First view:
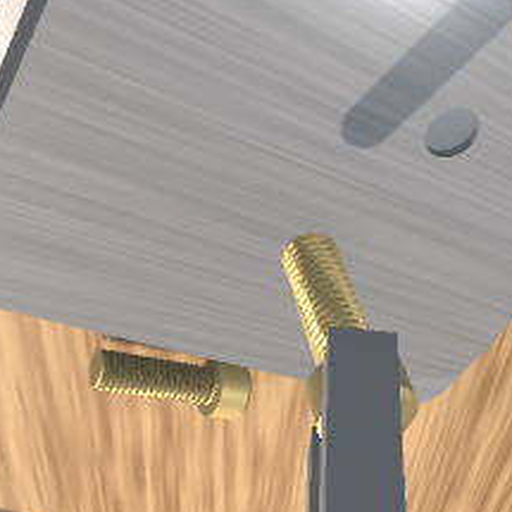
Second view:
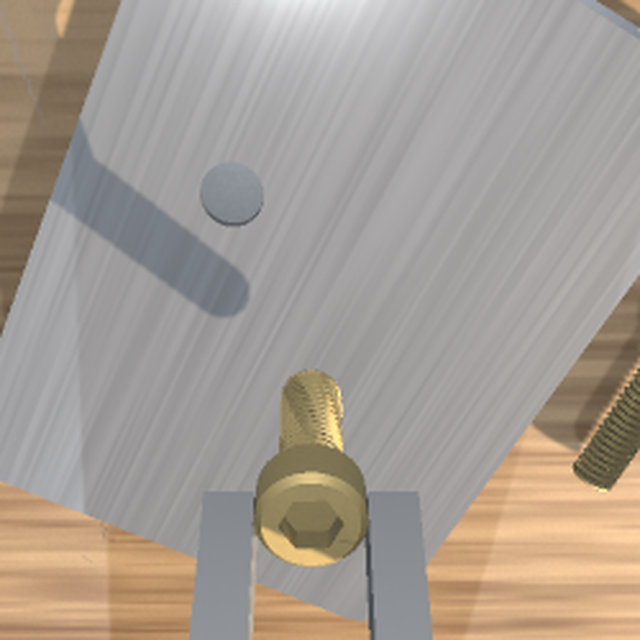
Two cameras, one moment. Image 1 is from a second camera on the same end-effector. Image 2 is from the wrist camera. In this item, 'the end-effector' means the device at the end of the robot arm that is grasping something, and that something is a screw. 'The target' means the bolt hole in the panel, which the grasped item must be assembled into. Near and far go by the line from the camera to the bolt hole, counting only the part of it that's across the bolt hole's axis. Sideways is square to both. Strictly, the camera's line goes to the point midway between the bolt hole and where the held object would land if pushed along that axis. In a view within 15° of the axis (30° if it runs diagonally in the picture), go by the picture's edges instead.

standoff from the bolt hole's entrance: 14.4 mm
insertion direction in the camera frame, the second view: [0.00, -0.56, 0.83]
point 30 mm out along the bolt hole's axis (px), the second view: (216, 258)
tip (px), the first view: (308, 252)
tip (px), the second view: (311, 395)
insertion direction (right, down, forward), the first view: [-0.27, -0.75, 0.60]
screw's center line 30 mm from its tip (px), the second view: (311, 493)
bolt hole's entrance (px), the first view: (452, 133)
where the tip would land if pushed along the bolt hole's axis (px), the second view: (311, 358)
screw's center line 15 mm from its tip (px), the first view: (330, 313)
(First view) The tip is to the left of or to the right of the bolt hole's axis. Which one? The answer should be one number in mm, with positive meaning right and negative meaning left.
-31.5
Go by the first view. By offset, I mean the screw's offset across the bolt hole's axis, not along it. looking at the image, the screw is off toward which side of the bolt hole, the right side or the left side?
the left side
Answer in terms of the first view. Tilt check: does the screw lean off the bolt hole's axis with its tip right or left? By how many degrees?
0.0 deg
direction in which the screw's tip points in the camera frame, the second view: [0.00, -0.56, 0.83]
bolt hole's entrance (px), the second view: (232, 195)
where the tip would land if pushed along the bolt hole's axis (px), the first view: (290, 200)
